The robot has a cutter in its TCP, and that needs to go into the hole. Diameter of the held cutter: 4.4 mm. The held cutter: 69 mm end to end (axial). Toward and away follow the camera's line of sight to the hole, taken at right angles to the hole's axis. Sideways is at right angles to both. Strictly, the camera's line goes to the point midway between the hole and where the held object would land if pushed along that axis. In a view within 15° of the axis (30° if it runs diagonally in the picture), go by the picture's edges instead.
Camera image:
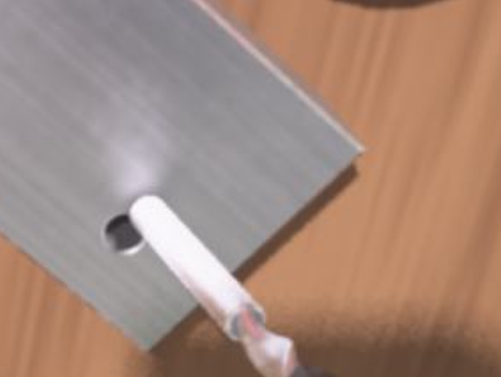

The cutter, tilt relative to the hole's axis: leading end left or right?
Left
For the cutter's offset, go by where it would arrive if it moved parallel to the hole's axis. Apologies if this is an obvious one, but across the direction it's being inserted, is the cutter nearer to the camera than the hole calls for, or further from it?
nearer
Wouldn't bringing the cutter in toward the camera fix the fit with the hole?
No
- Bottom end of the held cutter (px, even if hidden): (146, 211)
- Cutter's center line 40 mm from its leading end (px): (282, 363)
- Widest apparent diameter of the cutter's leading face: 29 px
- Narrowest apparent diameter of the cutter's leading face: 25 px
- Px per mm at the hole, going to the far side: 7.3
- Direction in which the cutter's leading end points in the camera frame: [-0.17, -0.40, 0.90]
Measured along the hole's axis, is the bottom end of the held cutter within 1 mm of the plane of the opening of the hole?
Yes
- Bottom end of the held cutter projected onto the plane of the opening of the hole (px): (145, 210)
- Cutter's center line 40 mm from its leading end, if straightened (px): (214, 375)
